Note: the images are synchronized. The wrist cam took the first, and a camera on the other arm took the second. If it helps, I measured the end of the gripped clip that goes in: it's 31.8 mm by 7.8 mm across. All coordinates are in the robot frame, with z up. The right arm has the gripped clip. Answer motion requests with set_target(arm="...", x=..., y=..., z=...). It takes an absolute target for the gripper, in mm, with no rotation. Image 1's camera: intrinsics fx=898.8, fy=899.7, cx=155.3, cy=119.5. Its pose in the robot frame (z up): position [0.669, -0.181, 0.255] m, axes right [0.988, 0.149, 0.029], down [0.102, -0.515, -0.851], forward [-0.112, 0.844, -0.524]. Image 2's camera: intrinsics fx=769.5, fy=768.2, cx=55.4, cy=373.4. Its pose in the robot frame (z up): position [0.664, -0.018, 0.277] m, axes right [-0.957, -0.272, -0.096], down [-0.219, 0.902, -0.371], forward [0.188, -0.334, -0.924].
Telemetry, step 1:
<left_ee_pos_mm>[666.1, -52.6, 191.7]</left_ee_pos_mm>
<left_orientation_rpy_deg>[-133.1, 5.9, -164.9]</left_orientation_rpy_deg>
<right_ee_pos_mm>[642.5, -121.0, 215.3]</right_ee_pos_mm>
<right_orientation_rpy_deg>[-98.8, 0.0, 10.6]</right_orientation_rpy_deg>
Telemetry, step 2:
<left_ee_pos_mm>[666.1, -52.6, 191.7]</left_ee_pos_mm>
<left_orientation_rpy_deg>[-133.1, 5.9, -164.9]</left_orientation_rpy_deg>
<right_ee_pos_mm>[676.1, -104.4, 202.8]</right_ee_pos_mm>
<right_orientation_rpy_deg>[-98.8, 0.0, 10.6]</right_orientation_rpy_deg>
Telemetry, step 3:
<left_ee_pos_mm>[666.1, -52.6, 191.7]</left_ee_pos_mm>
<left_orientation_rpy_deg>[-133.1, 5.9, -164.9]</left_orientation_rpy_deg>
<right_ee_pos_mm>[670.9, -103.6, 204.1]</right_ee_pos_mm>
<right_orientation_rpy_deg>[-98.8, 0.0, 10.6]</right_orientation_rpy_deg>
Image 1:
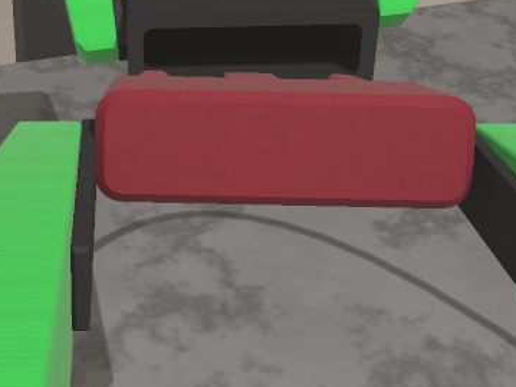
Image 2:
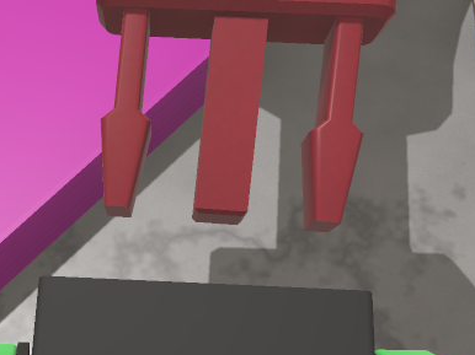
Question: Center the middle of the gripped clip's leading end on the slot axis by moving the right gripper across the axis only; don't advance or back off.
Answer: set_target(arm="right", x=673.3, y=-103.0, z=205.7)

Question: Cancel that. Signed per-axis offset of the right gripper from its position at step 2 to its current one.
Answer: [-5.2, 0.8, 1.3]
